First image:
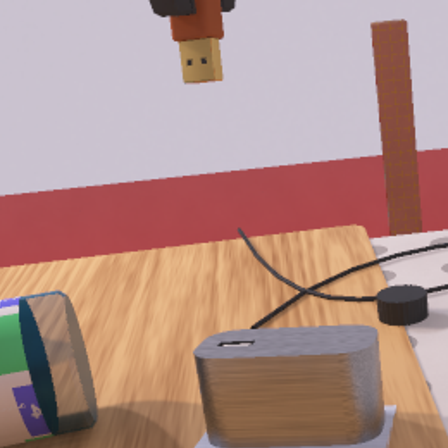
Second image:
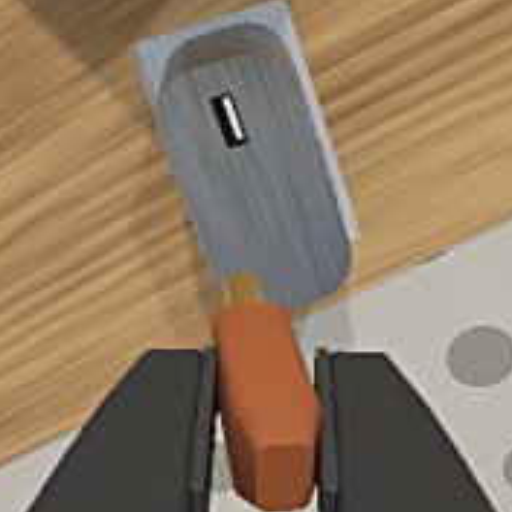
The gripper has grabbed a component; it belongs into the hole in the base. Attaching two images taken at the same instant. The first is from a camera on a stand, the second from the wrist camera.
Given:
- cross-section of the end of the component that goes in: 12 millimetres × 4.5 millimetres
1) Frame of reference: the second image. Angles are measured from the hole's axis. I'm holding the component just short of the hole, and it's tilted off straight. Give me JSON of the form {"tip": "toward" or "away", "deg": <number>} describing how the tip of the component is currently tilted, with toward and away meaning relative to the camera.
{"tip": "away", "deg": 2}

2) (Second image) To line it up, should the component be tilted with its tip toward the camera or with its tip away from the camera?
Tilt it 2° with its tip toward the camera.

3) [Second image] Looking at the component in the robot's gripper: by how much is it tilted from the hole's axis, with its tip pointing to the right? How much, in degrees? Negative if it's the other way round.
-6

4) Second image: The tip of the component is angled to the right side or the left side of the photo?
It is angled to the left side.

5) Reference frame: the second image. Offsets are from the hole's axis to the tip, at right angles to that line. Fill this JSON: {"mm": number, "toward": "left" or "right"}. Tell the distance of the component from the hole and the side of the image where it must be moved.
{"mm": 1.1, "toward": "left"}

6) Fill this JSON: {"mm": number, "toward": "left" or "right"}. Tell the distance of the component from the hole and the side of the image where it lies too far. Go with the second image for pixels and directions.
{"mm": 1.1, "toward": "right"}

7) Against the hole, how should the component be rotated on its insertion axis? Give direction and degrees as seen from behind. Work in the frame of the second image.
Anticlockwise 18°

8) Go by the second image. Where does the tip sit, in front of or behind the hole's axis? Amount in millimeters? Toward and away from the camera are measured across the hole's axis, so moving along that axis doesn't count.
1.8 mm behind
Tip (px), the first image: (203,81)
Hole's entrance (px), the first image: (236,343)
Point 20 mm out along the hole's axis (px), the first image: (227,286)
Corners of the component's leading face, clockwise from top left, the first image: (183,83), (215,79), (223,80), (192,84)
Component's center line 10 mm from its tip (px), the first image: (199,46)
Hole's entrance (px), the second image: (229,120)
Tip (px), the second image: (239,311)
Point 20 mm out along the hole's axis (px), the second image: (229,151)
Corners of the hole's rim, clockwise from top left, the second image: (209,98), (230,91), (248,142), (227,149)
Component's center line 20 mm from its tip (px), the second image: (258,381)
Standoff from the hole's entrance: 83.9 mm
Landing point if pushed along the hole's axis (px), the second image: (234,128)
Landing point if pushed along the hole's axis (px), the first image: (242,342)

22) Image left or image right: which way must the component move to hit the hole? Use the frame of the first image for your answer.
Image left

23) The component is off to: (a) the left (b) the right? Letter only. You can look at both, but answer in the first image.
b

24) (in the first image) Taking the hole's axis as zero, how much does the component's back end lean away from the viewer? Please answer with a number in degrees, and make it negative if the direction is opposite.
+6
